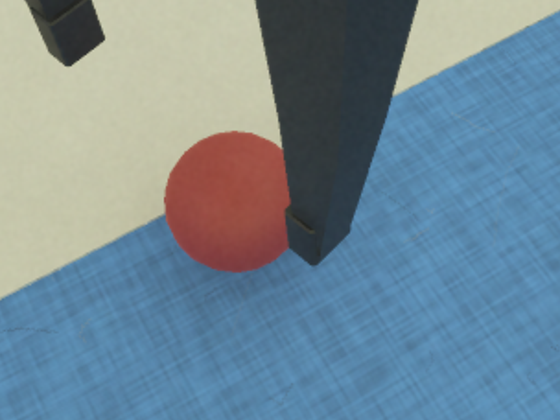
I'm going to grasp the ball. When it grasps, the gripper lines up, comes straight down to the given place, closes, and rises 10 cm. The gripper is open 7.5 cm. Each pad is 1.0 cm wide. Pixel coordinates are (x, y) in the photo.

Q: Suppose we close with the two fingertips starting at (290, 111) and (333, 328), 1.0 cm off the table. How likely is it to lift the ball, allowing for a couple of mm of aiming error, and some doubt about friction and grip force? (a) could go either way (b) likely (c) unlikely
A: c
